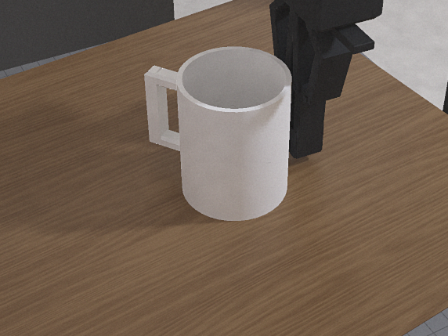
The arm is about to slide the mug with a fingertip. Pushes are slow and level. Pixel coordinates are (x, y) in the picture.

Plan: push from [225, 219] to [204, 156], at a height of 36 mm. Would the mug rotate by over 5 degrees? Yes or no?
Yes
